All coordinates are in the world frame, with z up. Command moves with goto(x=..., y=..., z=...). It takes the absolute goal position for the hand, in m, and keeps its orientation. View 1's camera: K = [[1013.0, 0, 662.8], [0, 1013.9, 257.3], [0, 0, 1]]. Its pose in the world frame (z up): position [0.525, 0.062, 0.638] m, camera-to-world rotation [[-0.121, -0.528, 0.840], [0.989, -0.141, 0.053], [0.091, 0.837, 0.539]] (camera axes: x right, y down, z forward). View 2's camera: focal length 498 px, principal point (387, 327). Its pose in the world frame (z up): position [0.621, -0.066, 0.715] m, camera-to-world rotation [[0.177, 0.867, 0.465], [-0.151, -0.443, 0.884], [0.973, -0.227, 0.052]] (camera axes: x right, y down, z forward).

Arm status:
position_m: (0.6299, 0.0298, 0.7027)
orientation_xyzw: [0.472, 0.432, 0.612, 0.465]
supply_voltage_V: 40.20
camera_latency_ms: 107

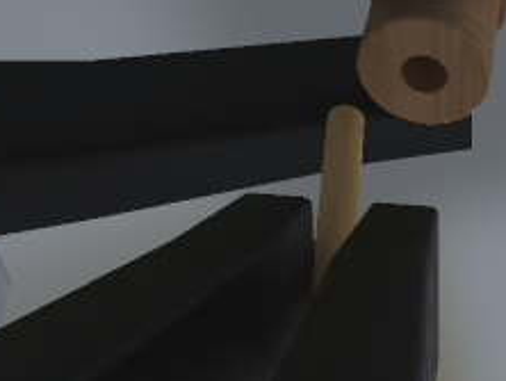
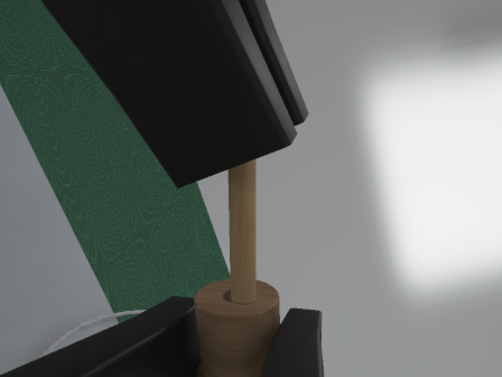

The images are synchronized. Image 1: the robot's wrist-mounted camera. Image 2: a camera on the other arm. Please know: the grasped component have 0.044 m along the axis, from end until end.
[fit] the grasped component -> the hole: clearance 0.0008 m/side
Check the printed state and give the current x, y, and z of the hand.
(0.6299, 0.0298, 0.7027)
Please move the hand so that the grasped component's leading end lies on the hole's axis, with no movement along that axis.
goto(x=0.6282, y=0.0406, z=0.7004)
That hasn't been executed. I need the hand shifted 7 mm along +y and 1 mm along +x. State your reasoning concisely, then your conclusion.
Now at (0.6299, 0.0298, 0.7027)
Move by (0.0010, 0.0070, 0.0000)
x: 0.6299 + 0.0010 = 0.6309
y: 0.0298 + 0.0070 = 0.0368
z: 0.7027 + 0.0000 = 0.7027
Final answer: goto(x=0.6309, y=0.0368, z=0.7027)
